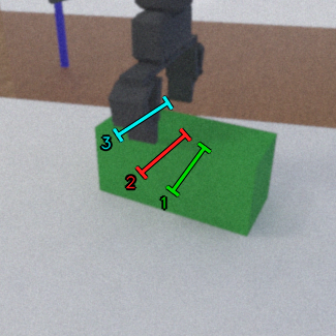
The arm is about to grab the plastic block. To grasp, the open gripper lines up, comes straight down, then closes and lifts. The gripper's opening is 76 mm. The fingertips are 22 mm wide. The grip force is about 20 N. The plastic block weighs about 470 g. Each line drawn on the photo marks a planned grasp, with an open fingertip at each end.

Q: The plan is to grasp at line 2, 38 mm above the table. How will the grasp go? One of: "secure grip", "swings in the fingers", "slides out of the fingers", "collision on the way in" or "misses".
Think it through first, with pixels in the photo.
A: Open fingertips: [141, 172] and [185, 134]
Way in: clear.
The fingers overlap it by 25 mm from their tips.
Width at the pads: 60 mm
Once gripped, the pads press on it head-on.
Weight: about 470 g
Center of mass: [183, 163], 18 mm horizontally from the middle of where it's gripped
The pads can hold that.
Answer: secure grip
